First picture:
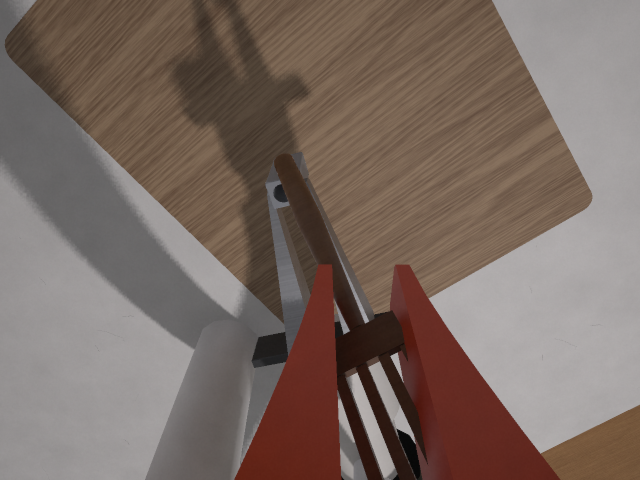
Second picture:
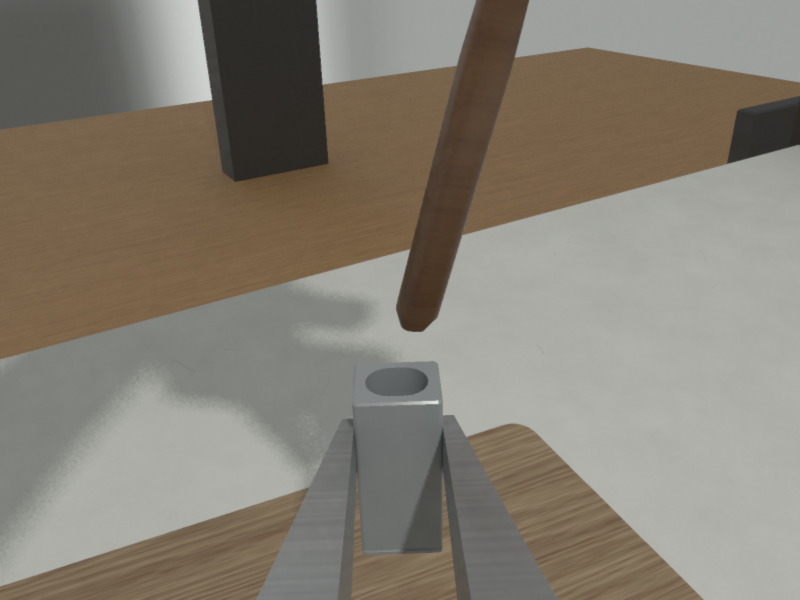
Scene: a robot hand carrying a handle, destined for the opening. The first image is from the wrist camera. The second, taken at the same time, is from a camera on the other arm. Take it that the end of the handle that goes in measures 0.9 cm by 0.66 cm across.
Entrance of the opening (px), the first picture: (285, 192)
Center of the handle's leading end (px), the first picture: (282, 158)
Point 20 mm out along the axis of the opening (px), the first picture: (281, 210)
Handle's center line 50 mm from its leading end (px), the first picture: (305, 209)
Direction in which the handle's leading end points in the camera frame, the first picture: [-0.24, -0.52, 0.82]
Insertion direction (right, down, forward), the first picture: [0.02, -0.47, 0.88]
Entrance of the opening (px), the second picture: (396, 381)
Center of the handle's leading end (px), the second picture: (412, 325)
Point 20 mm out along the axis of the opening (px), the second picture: (393, 286)
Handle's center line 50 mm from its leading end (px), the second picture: (476, 95)
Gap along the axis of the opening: 2.1 mm
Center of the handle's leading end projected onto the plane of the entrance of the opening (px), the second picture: (413, 334)
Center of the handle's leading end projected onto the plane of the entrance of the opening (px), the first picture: (282, 156)

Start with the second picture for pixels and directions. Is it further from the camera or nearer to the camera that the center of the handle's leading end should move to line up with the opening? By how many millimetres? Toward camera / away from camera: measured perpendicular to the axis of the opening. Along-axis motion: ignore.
Nearer, 17.2 mm

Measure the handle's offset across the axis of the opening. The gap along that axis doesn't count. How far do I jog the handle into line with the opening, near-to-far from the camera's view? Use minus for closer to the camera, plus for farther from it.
-17.2 mm

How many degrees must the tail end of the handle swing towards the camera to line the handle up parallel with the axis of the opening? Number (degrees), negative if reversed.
-8

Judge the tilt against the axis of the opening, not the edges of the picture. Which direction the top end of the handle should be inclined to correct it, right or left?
It should be inclined to the left.

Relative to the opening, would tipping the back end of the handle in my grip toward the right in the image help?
No

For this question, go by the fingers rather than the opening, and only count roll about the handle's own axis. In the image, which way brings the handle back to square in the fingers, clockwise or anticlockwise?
clockwise

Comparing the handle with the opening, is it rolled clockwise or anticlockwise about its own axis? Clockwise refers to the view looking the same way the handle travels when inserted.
Anticlockwise

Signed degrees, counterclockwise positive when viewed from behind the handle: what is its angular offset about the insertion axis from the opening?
+10

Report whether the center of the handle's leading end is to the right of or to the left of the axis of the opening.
Right

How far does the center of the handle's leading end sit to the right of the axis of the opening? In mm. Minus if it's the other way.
3.5

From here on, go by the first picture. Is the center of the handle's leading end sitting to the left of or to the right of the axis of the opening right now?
Left

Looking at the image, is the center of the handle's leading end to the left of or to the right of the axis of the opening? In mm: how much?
Left, 5.7 mm
